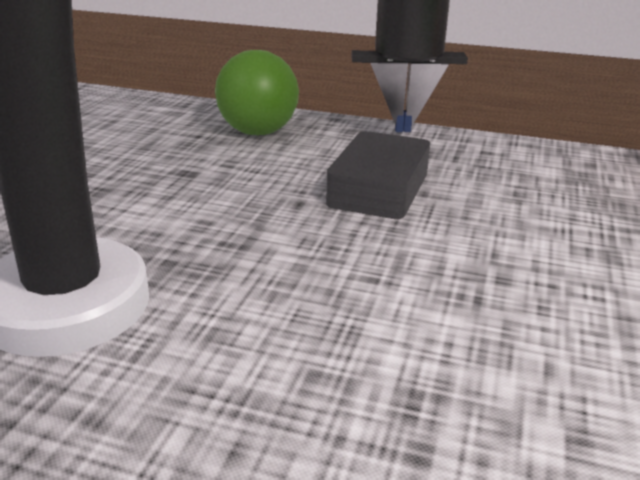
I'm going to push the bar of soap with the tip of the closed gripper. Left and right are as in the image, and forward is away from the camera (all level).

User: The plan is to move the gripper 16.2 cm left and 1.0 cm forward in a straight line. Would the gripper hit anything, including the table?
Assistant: Yes.
